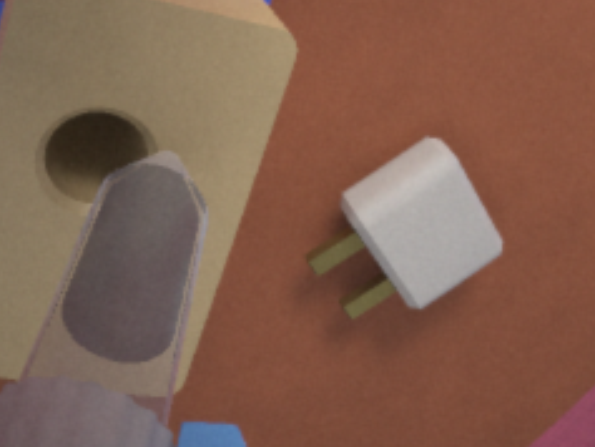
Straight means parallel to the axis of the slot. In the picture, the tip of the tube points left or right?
right

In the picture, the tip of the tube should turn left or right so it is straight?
left

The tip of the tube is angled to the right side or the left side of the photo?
It is angled to the right side.

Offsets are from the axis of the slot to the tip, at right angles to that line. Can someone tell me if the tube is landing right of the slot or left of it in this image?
It's landing right of it.

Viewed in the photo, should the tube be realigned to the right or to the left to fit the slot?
Left
